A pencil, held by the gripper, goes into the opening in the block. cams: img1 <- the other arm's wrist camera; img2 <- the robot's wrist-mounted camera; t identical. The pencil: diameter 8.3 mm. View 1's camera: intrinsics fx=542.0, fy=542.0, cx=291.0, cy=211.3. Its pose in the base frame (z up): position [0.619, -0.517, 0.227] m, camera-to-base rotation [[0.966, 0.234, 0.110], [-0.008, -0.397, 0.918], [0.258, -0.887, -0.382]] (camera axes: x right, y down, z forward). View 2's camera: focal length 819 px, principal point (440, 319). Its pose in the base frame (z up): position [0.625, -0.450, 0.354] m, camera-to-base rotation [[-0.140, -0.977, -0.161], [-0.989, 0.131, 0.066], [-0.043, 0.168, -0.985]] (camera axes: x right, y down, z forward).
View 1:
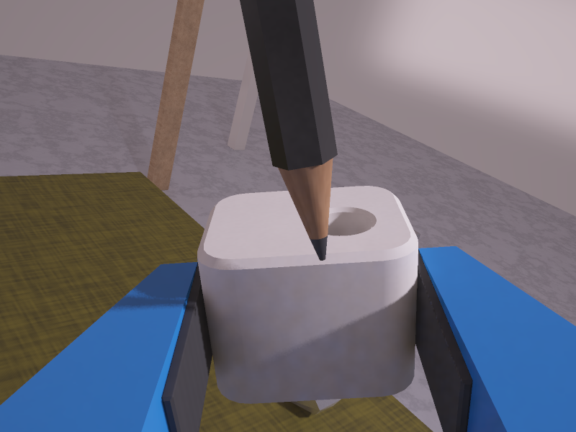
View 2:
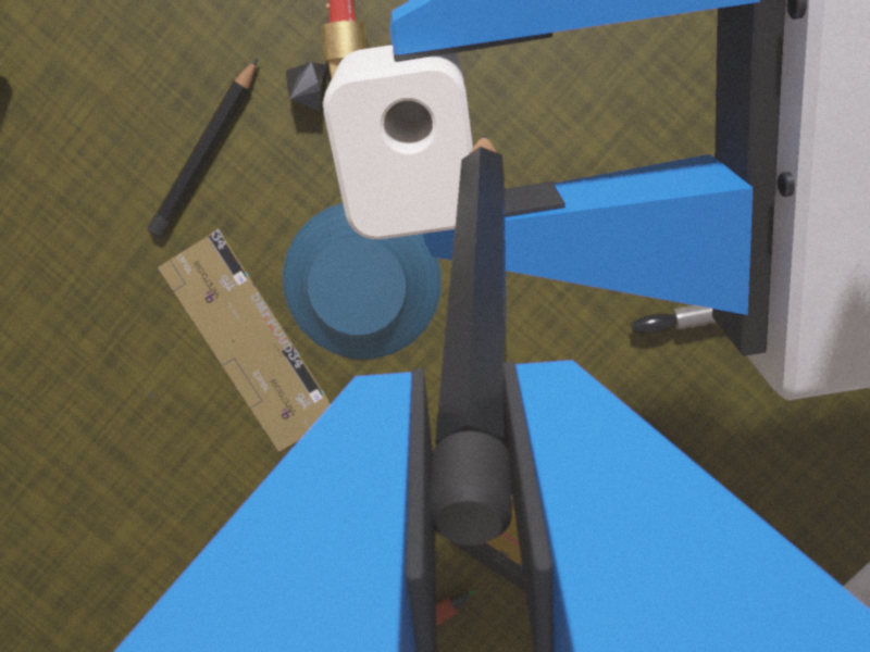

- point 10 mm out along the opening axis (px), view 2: (407, 141)
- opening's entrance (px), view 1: (342, 220)
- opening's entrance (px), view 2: (408, 126)
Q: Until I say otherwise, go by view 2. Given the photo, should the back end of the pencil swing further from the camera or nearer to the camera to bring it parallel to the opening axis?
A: nearer
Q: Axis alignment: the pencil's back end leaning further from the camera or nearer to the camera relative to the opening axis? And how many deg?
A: 7 deg further
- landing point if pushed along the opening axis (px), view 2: (483, 135)
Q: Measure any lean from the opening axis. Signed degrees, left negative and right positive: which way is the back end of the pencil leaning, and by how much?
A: -5°
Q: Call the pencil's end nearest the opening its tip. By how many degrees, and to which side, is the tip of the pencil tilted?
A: 5° to the right
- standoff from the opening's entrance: 1.1 mm
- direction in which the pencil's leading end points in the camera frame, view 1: [0.18, 0.93, 0.32]
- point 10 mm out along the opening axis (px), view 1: (340, 160)
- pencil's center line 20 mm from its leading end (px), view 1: (296, 111)
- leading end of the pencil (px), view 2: (484, 136)
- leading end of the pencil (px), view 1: (322, 259)
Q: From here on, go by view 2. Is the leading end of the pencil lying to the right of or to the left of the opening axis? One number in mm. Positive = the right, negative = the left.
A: +14.2
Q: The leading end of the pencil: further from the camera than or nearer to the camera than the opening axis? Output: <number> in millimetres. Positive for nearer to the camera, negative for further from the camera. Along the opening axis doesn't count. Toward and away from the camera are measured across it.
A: -3.0
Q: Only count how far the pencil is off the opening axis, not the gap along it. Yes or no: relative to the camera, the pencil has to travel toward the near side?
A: Yes
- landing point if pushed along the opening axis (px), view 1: (322, 266)
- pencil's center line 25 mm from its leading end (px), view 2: (481, 197)
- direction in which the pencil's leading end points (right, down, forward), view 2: [0.06, -0.58, 0.81]
